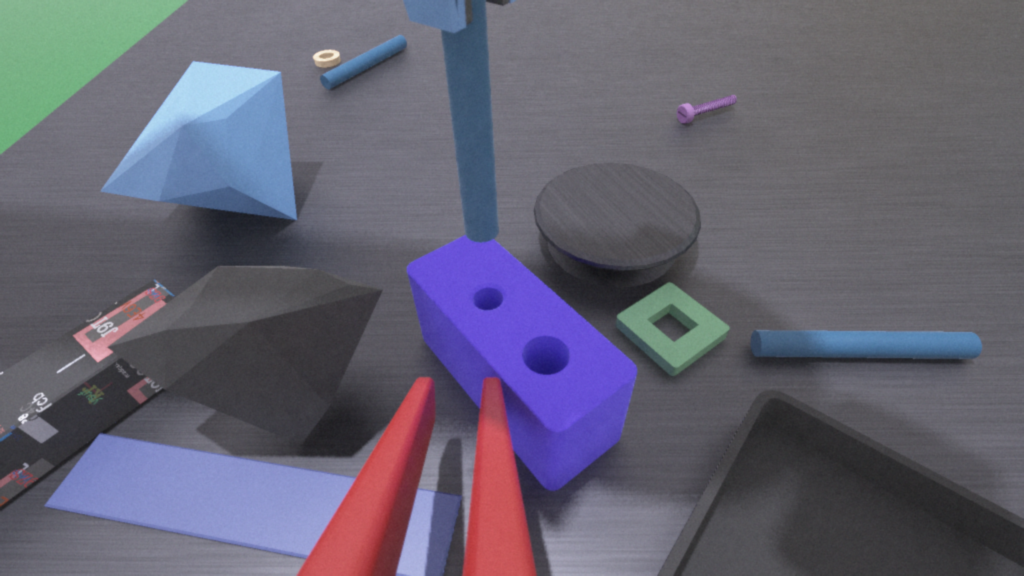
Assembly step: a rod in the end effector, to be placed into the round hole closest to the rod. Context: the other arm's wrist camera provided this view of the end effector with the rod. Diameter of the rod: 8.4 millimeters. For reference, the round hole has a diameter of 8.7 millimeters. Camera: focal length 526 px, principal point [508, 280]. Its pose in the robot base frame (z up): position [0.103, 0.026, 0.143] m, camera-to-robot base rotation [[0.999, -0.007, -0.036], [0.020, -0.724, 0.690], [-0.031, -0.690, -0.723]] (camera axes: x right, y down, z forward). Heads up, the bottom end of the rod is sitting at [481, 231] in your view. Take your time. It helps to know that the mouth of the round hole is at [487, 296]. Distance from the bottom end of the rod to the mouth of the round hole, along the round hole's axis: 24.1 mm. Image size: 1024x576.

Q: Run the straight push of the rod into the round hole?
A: Yes. It's lined up and straight, so guide it straight in.
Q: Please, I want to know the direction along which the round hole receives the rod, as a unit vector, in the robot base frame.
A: [0.00, 0.00, -1.00]
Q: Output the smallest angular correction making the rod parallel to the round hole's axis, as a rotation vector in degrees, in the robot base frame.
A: [0, 0, 0]
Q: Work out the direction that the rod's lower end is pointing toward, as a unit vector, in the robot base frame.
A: [0.00, 0.00, -1.00]
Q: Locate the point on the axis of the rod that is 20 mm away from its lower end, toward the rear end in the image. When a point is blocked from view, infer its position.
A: [475, 162]
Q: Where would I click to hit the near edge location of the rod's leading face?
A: [482, 242]
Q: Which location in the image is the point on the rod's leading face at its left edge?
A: [464, 232]
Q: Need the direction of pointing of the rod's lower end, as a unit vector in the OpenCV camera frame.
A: [0.03, 0.69, 0.73]
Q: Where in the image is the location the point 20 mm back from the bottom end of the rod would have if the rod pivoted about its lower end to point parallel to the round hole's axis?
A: [475, 162]
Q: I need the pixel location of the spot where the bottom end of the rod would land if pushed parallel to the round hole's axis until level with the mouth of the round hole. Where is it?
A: [487, 296]
